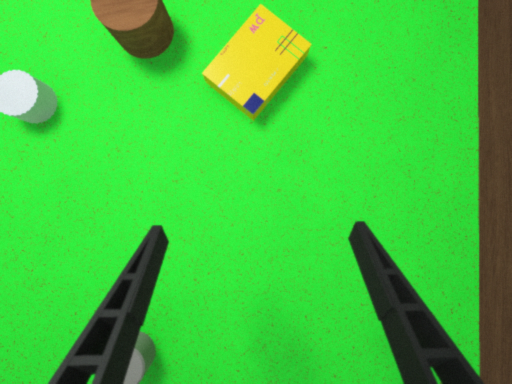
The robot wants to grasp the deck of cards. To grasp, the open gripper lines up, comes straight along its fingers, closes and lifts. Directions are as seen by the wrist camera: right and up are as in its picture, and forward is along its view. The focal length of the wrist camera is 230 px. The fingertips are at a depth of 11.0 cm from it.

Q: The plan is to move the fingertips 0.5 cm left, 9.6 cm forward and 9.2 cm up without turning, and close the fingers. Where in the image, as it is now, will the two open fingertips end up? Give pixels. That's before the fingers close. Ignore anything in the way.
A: (202, 111) and (301, 109)

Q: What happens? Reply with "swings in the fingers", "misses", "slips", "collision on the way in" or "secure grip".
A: slips

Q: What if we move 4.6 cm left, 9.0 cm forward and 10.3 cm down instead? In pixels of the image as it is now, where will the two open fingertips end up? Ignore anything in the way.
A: (153, 333) and (255, 330)

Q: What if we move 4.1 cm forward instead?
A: (190, 222) and (325, 219)
